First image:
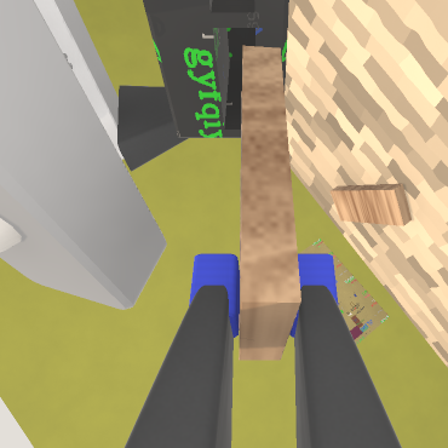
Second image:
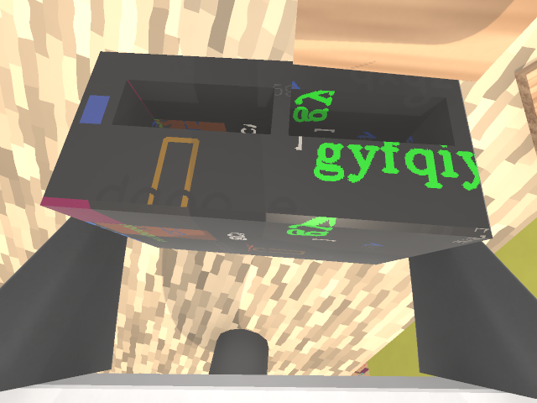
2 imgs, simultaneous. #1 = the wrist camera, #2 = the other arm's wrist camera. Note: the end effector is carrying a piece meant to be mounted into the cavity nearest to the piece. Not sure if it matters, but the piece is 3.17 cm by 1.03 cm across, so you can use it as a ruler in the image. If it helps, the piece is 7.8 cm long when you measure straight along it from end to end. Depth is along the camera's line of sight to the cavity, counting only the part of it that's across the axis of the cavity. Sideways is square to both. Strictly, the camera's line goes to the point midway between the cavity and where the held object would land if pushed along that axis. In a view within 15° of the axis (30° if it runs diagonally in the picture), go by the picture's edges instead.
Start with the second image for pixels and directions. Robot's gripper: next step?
Twist the piece 4.4° anticlockwise, as seen from its tail end. Shift the piece 4 mm to the right and 6 mm nearer to the camera. Then slide it straight in.
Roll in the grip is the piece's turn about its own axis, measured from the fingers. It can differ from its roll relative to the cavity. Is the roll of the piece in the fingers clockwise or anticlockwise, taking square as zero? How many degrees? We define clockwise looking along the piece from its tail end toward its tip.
Clockwise, 4.4°
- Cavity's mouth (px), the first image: (237, 84)
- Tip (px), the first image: (258, 101)
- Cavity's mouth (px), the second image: (369, 116)
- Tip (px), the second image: (381, 52)
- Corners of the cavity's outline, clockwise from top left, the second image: (291, 88), (446, 97), (455, 145), (288, 135)
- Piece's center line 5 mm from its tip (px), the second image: (393, 25)
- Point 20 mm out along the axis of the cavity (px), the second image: (423, 20)
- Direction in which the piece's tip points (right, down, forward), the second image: [0.02, 0.35, 0.94]
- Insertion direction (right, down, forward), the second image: [0.01, 0.33, 0.95]
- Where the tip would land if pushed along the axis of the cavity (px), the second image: (363, 90)
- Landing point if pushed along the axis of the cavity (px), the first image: (258, 82)
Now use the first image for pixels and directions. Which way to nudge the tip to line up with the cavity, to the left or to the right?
Left
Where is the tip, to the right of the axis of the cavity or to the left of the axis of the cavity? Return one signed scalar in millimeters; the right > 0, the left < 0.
7
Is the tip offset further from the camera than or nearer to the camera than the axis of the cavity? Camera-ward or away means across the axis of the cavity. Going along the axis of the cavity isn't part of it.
Nearer
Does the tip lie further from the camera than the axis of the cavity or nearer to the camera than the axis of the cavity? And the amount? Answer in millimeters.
Nearer, 1 mm
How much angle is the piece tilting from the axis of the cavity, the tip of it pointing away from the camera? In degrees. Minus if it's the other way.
1.0
